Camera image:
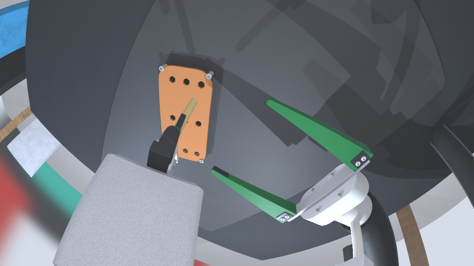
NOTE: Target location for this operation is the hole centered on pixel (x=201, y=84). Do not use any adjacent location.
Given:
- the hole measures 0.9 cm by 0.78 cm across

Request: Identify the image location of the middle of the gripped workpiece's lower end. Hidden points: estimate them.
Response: (194, 101)
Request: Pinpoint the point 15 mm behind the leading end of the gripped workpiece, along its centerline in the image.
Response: (190, 107)
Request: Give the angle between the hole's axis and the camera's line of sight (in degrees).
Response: 29.0
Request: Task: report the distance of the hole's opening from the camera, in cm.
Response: 22.3 cm
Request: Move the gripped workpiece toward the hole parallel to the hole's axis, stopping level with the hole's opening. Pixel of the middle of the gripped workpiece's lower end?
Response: (201, 91)
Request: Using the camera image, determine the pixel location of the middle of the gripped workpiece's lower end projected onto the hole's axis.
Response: (193, 94)
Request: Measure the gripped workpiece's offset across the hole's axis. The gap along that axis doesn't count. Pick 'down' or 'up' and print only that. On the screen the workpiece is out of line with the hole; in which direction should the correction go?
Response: up
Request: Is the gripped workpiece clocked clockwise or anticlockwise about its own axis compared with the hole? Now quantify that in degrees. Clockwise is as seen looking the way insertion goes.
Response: Hard to tell from this view: somewhere between 8.0° clockwise and 27.0° anticlockwise. I'd look again from closer, or from another side.
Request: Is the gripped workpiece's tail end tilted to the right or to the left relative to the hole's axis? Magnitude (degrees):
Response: 4.6° right
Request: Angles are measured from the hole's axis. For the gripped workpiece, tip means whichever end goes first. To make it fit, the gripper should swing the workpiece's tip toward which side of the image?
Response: Right
